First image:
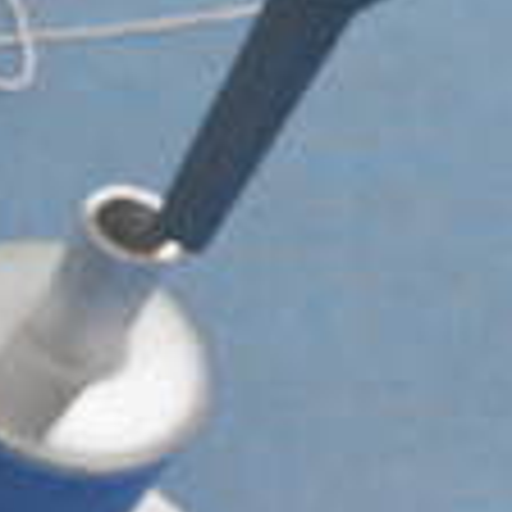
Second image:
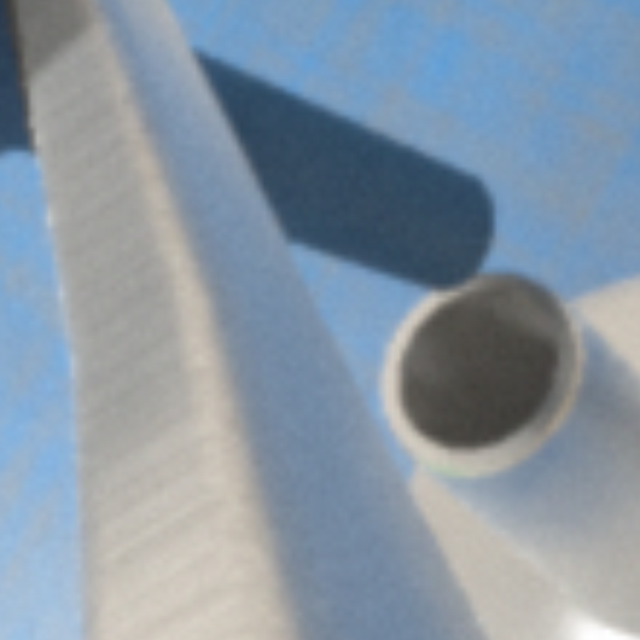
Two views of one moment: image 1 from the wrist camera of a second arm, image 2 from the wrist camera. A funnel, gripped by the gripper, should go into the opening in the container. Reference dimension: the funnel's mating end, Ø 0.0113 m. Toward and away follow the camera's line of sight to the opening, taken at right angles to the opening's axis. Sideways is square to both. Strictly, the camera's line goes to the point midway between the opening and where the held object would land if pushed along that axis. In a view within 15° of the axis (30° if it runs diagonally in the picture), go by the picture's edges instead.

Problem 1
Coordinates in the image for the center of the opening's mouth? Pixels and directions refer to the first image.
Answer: [133, 223]
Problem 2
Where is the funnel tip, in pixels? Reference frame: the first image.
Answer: [177, 236]
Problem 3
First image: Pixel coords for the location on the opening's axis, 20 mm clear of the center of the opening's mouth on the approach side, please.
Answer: [186, 123]
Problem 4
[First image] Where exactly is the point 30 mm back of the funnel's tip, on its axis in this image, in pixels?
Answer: [286, 47]
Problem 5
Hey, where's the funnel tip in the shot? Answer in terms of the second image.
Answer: [449, 231]
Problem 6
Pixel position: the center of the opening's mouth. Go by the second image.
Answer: [475, 367]
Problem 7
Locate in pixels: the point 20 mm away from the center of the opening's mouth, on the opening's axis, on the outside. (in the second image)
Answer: [324, 224]
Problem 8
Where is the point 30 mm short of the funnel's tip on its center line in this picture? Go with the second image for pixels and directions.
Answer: [120, 100]
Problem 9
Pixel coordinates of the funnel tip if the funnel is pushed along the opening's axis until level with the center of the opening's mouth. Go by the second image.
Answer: [486, 267]
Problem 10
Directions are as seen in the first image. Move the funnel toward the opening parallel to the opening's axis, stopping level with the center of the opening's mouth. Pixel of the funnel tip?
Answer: [163, 260]
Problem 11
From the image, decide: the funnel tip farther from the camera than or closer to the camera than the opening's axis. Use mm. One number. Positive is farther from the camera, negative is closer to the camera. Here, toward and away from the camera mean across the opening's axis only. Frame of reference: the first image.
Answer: -4.6
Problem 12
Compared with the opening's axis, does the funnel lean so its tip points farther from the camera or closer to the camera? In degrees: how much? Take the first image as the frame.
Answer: closer, 19°
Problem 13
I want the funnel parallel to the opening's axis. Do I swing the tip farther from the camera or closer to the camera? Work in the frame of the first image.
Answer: farther
